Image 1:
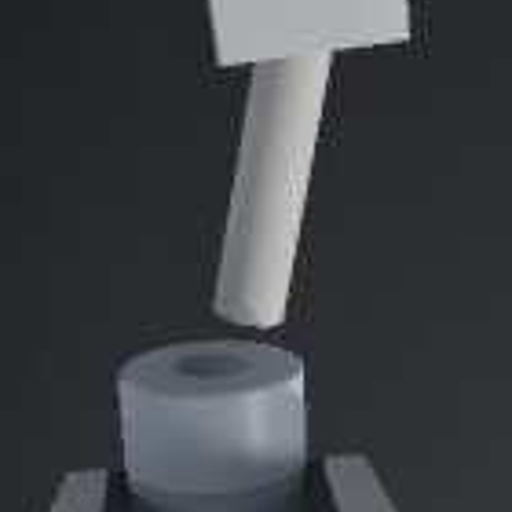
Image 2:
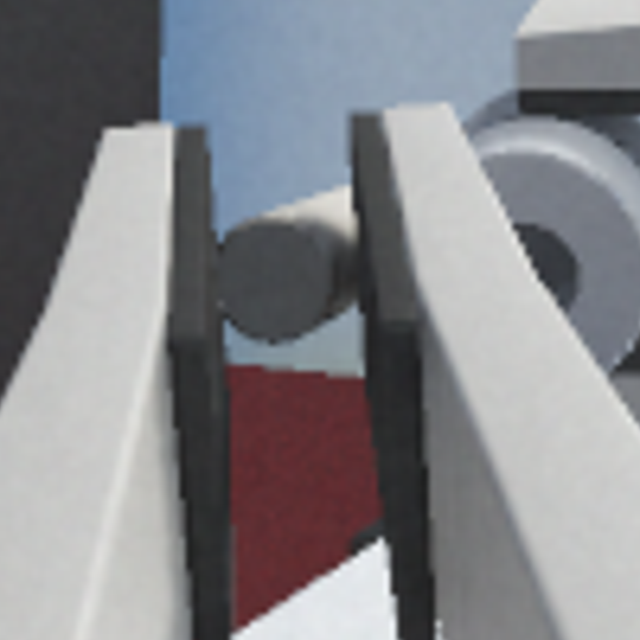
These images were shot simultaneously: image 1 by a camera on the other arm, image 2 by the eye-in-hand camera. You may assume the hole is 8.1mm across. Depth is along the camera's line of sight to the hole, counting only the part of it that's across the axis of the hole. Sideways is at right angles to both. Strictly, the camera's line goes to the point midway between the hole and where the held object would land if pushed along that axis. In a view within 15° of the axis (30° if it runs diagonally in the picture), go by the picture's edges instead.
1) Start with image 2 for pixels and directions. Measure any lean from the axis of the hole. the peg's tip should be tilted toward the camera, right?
yes
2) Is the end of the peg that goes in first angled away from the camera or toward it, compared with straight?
away
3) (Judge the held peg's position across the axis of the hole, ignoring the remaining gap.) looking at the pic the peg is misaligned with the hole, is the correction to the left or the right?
to the right
